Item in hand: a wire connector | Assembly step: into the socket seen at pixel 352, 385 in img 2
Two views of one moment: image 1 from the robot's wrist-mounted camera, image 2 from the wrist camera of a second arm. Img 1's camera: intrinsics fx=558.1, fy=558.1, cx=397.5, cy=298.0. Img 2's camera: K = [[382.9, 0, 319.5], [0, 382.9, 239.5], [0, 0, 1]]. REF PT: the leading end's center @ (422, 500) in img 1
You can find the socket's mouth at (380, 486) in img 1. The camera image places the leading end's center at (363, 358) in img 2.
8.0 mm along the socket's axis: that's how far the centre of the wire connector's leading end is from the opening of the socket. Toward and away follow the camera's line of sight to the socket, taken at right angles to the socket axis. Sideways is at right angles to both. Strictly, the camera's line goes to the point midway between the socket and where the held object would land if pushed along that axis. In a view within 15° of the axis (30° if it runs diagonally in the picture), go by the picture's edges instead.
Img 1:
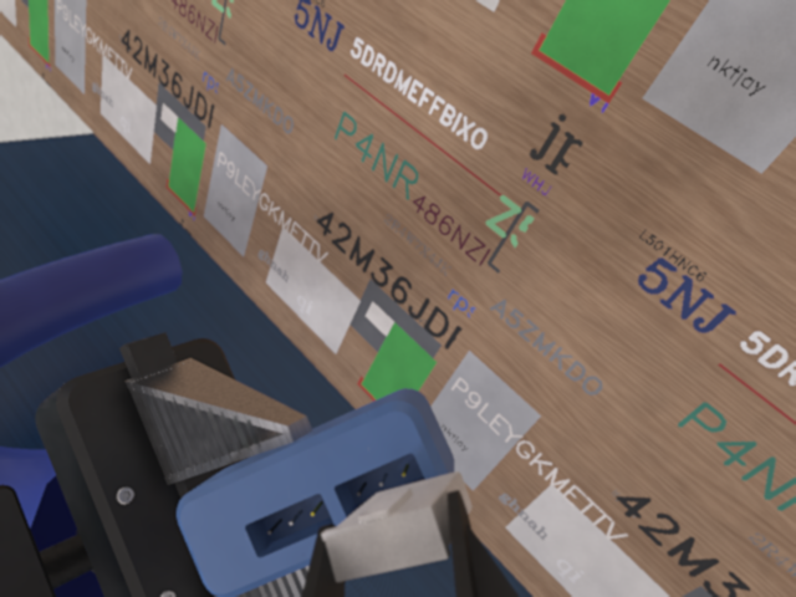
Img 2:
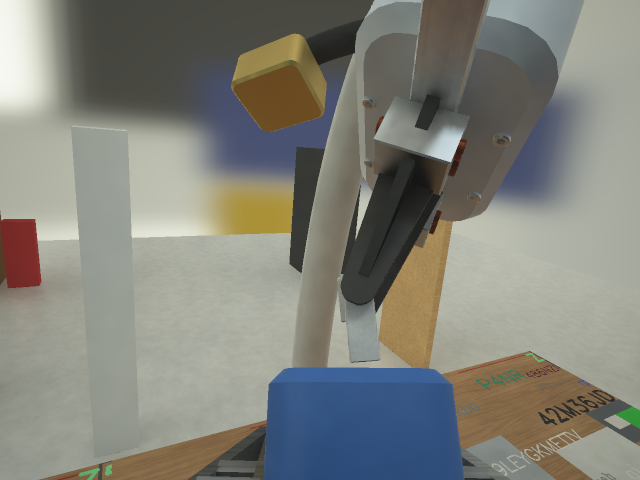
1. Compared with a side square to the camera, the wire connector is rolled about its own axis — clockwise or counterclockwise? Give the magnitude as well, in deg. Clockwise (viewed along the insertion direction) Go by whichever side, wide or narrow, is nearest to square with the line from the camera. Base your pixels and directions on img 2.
Counterclockwise, 2°
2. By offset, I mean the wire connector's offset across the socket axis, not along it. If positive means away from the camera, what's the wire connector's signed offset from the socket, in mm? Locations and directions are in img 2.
+10 mm
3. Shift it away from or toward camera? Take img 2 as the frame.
Toward
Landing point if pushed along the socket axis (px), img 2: (365, 387)
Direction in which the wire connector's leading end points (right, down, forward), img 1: [0.34, 0.01, 0.94]
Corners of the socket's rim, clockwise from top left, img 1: (332, 486), (412, 452), (428, 486), (347, 520)
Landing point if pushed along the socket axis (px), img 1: (425, 489)
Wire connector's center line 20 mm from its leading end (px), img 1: (390, 536)
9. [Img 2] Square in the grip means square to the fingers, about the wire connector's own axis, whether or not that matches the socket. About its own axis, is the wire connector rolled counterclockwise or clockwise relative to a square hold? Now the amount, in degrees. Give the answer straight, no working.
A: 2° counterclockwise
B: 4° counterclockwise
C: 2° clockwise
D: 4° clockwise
A
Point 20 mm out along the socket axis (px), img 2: (350, 310)
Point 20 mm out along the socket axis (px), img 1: (363, 518)
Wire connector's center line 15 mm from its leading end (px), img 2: (358, 307)
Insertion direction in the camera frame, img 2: [-0.01, 0.92, -0.40]
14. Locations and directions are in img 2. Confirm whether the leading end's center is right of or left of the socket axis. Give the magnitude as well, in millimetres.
Right, 4 mm
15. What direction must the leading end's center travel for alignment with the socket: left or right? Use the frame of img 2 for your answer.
Left
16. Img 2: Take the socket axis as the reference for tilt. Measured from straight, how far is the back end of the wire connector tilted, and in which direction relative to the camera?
12°, toward the camera
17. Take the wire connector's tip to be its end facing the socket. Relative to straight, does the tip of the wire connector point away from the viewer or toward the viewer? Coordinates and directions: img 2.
away
